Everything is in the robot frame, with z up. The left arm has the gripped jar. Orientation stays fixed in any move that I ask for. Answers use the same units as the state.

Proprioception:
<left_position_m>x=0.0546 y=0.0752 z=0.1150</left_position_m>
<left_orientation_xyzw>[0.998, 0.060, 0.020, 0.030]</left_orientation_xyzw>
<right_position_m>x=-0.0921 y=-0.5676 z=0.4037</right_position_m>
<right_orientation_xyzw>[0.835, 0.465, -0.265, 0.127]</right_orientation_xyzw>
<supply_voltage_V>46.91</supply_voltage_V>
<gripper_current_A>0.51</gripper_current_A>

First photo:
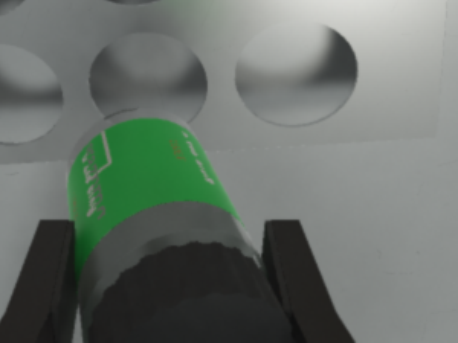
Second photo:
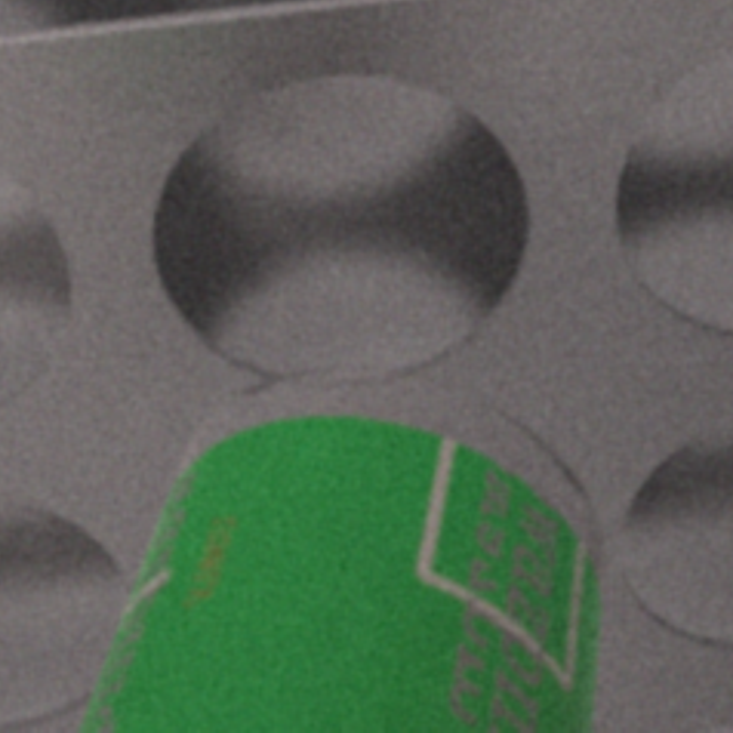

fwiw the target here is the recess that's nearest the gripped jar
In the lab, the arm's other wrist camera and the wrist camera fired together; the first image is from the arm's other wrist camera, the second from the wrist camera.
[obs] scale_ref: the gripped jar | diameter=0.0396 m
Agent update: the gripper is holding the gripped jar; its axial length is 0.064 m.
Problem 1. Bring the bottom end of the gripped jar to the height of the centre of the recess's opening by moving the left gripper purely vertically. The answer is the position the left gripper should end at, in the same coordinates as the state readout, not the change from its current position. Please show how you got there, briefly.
Now at x=0.0546 y=0.0752 z=0.1150
Move by x=0.0000 y=0.0000 z=-0.0433
x: 0.0546 + 0.0000 = 0.0546
y: 0.0752 + 0.0000 = 0.0752
z: 0.1150 - 0.0433 = 0.0717
Answer: x=0.0546 y=0.0752 z=0.0717
